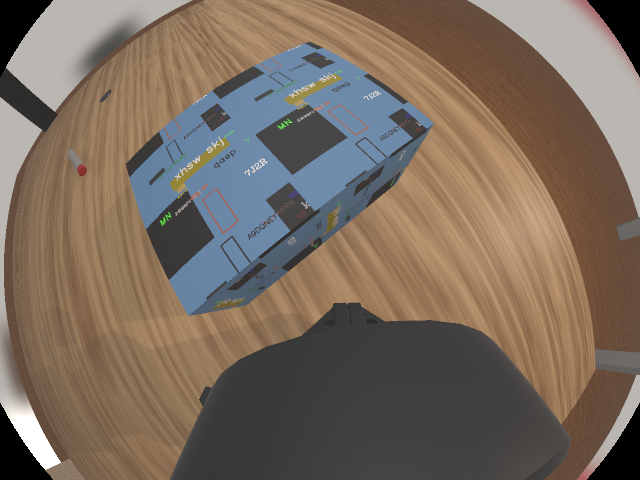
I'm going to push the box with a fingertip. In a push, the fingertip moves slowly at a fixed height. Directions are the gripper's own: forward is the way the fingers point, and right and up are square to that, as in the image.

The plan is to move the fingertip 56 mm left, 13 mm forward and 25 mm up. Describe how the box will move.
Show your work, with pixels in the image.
The push goes from [346, 313] to [233, 252].
In the image, it goes mostly left.
The center of mass is at [271, 165]. Projected to the push's height, it's at [277, 177].
The push's line passes below the center of mass.
Pushing left, below the center of mass, turns it clockwise.
Answer: It slides, and turns clockwise by about 25° (seen from above).
